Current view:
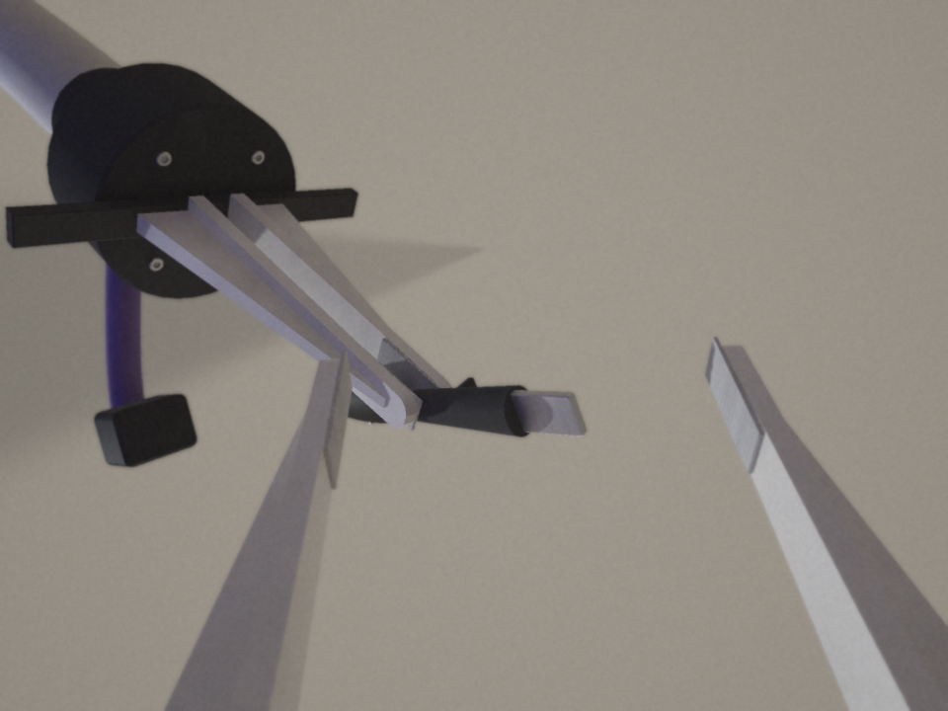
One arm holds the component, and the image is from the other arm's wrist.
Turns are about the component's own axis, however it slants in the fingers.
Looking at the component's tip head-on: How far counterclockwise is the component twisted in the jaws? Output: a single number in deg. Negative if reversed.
+17
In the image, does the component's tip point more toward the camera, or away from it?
Toward
